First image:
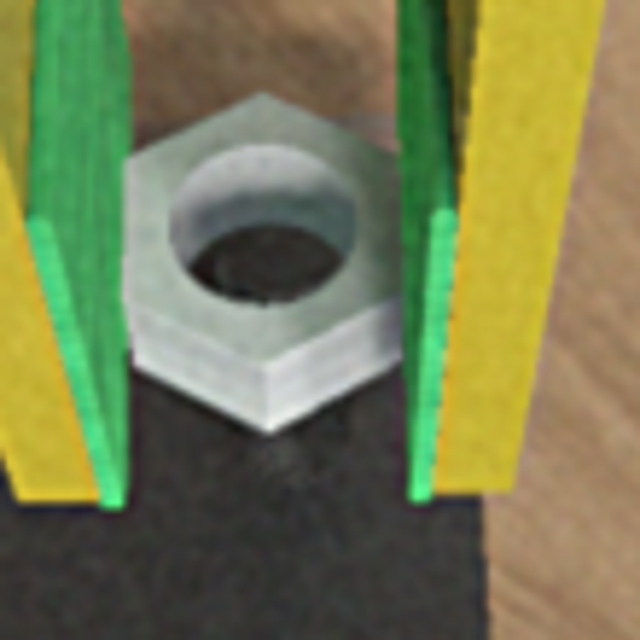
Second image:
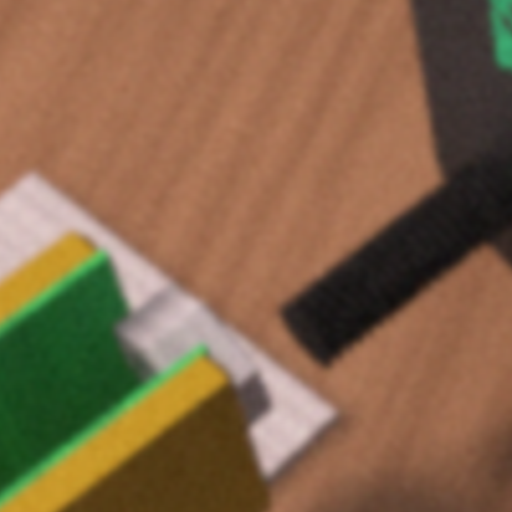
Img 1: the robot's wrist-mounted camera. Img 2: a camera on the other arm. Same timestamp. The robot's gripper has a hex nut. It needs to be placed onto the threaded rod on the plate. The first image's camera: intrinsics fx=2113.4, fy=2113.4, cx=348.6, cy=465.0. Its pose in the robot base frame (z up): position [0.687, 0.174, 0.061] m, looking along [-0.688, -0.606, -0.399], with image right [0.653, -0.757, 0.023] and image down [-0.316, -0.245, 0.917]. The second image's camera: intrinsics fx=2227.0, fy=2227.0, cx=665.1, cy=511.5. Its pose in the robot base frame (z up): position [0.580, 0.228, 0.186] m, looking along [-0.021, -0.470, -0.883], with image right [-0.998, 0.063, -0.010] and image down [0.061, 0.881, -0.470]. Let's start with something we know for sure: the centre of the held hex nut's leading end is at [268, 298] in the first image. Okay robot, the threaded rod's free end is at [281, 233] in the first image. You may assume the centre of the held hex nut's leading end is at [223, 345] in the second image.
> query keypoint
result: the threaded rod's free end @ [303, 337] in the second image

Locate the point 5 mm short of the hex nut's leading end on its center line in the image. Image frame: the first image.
[264, 244]
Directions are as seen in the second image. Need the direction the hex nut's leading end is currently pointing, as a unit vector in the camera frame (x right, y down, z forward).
[0.71, -0.64, 0.29]
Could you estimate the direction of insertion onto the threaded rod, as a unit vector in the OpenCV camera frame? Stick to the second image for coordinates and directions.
[0.72, -0.62, 0.32]
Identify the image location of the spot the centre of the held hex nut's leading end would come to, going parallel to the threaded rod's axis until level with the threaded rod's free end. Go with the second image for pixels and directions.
[293, 291]
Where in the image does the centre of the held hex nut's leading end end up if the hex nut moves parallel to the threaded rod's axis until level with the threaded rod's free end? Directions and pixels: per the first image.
[273, 374]
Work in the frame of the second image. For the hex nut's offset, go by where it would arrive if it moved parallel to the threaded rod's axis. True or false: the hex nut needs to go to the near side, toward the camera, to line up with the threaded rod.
False
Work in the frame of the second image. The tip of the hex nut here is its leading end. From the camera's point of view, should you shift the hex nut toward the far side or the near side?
The far side
